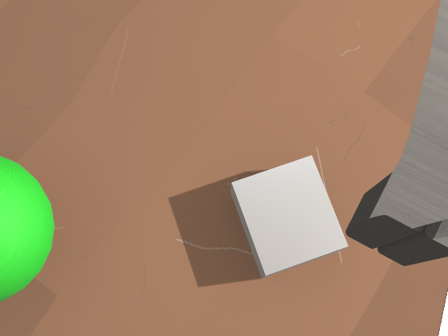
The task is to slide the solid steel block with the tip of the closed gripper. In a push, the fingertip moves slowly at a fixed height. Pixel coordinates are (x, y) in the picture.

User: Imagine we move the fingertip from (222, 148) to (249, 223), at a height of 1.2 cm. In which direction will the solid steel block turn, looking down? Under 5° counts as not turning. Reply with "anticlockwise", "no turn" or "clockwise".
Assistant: anticlockwise
